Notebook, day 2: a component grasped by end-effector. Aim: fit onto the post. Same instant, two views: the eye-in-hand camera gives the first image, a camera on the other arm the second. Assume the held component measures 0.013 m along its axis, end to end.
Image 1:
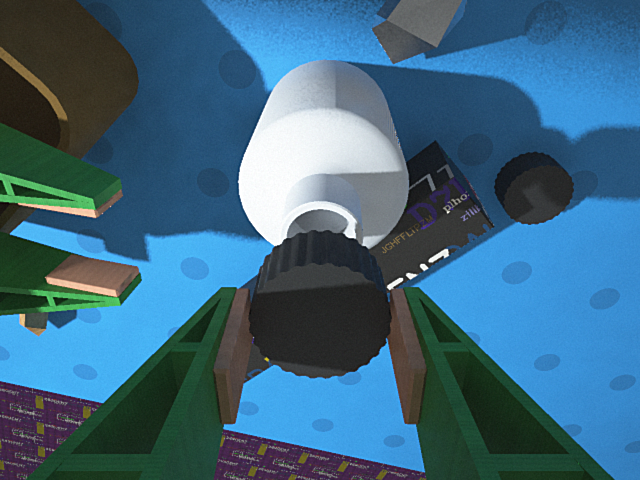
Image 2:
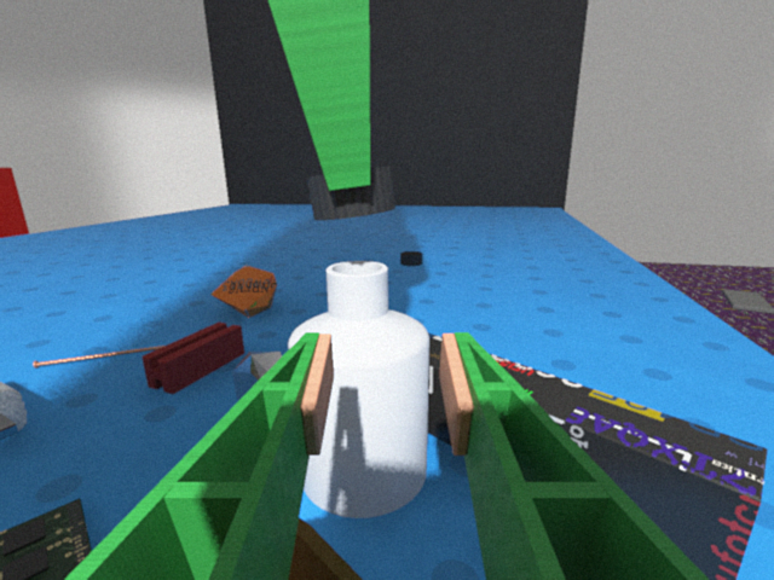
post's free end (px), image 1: x=321, y=239
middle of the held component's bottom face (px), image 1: x=320, y=286
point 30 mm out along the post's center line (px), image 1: x=316, y=328
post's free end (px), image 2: x=357, y=267
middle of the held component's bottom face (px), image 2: x=355, y=213
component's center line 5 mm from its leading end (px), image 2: x=352, y=198
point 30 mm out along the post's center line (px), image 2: x=353, y=174
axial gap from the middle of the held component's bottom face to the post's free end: 17.8 mm
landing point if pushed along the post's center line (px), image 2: x=356, y=267
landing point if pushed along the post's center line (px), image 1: x=322, y=239
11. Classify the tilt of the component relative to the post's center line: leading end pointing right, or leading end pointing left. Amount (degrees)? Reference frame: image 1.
left, 1 degree
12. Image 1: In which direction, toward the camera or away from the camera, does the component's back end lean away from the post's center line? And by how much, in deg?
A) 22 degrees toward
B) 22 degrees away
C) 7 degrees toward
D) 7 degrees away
C
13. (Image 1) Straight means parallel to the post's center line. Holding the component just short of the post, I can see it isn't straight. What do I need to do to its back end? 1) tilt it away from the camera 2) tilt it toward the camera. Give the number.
1
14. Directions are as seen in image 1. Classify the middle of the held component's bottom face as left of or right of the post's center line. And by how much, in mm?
right, 0.3 mm
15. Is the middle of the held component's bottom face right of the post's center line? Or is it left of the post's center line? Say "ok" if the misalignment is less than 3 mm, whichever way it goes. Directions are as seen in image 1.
ok
